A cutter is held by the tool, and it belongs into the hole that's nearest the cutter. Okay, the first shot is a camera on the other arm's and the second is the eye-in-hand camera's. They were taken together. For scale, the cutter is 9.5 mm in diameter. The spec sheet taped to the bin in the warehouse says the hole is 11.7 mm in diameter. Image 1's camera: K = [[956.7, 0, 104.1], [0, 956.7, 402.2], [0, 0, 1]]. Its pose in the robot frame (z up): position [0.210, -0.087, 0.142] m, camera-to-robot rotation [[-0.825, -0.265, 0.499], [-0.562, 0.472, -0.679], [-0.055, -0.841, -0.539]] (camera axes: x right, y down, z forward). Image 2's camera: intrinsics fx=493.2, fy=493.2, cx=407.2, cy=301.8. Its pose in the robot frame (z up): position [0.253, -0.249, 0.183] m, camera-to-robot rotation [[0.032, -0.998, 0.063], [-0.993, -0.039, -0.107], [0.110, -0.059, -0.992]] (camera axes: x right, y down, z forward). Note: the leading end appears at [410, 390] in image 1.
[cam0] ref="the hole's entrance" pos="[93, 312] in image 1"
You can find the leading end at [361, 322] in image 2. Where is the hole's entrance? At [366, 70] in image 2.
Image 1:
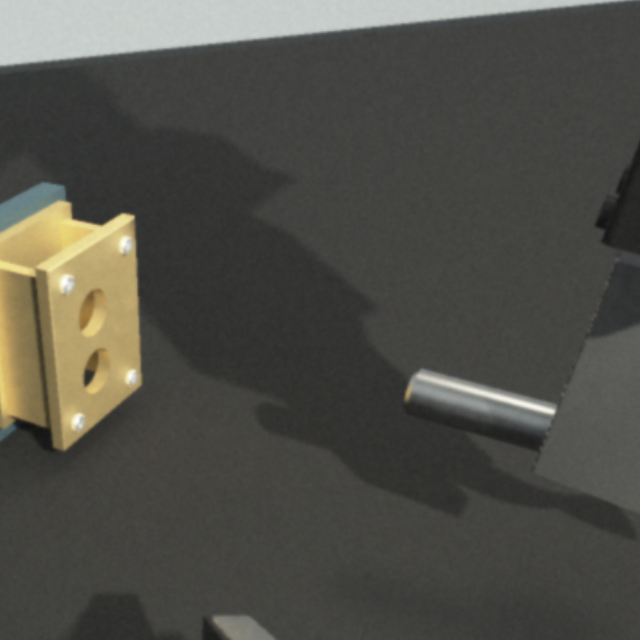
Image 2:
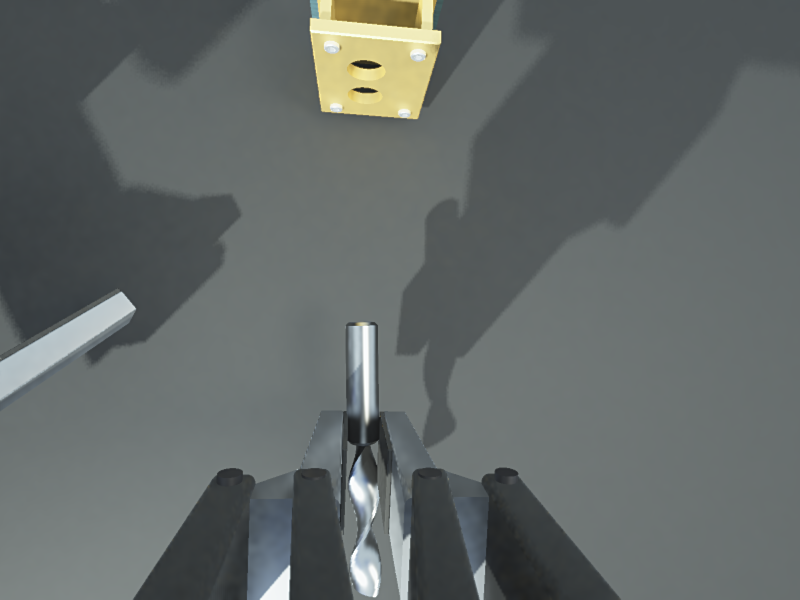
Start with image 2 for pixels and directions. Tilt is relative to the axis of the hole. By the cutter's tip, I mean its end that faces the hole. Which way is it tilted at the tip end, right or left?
left

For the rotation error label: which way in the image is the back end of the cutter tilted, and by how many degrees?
Right, 3°

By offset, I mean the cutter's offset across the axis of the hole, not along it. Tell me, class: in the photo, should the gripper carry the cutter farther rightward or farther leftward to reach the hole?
It should carry it farther leftward.

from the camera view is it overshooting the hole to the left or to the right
to the right

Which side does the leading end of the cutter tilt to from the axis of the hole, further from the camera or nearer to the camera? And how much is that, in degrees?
3° nearer

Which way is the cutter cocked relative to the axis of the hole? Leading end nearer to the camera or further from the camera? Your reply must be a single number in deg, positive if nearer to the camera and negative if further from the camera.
3

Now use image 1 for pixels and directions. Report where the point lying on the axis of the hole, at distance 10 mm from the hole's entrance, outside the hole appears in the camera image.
[128, 322]

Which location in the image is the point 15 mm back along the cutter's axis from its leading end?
[487, 411]

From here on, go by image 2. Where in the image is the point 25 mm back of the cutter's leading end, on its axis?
[362, 407]

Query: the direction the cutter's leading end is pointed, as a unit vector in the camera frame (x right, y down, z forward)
[-0.02, -1.00, 0.01]

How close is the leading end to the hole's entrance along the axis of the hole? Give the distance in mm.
76 mm

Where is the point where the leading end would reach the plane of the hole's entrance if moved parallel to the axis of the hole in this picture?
[371, 70]

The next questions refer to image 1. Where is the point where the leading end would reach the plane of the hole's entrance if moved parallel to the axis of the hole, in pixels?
[96, 308]

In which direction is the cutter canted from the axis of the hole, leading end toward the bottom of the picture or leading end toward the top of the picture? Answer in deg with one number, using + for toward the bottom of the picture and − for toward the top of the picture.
-1
